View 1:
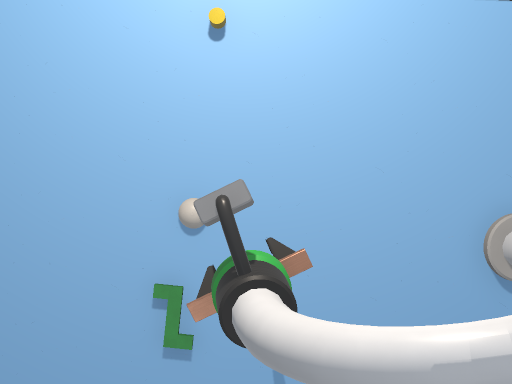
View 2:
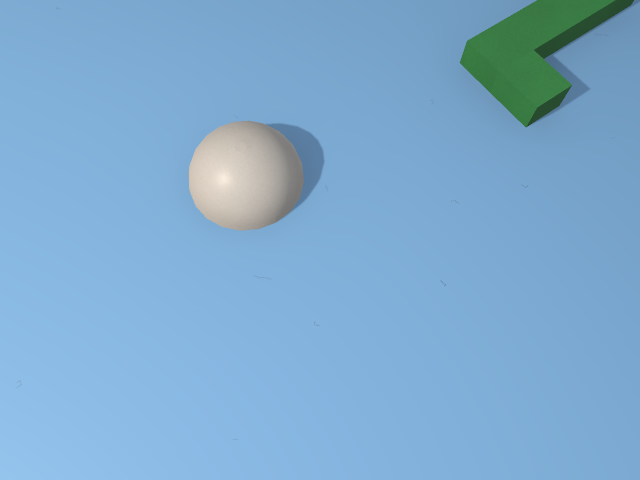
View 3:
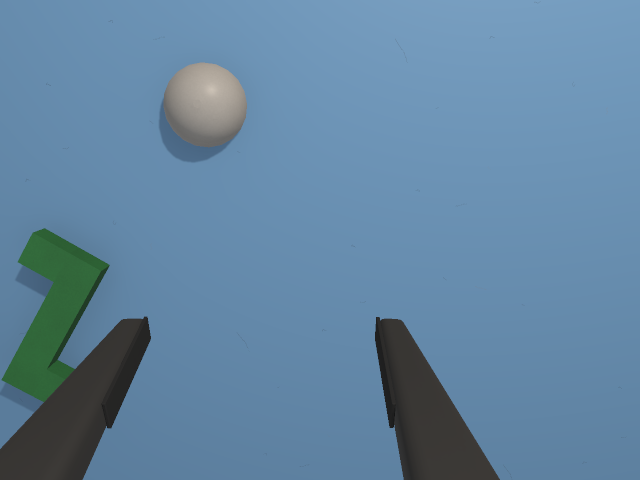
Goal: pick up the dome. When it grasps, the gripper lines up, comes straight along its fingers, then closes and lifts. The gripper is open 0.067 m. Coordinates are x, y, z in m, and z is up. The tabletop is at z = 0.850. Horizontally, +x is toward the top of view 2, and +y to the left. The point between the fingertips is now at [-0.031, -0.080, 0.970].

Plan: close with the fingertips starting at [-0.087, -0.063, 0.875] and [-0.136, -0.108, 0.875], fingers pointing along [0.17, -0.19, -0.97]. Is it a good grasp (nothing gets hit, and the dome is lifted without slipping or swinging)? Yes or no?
No
